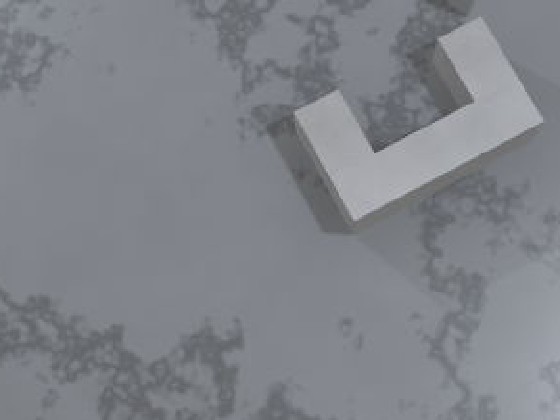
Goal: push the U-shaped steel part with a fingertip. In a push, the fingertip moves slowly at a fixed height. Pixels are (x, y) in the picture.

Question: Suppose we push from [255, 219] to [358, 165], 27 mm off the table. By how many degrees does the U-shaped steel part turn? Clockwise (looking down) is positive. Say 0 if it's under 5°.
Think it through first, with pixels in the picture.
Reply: In the picture, it goes mostly right.
The center of mass is at [422, 136]. Projected to the push's height, it's at [423, 131].
The push's line passes through the center of mass.
Pushing right, through the center of mass, slides it with almost no turn.
Answer: 0
